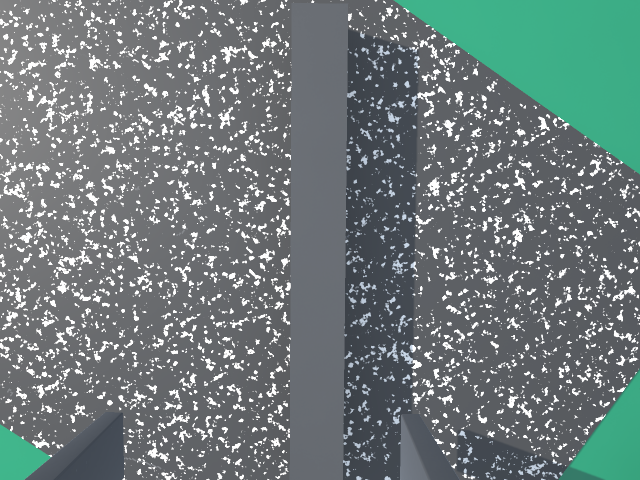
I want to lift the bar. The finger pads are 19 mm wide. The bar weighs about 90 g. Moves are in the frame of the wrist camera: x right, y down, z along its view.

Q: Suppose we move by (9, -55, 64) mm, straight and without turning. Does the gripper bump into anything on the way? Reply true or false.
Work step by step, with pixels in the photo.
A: Path of the gripper's tip: (262, 446) to (302, 243)
Height above the table: 82 mm to 15 mm
Nothing is in the way.
Answer: false
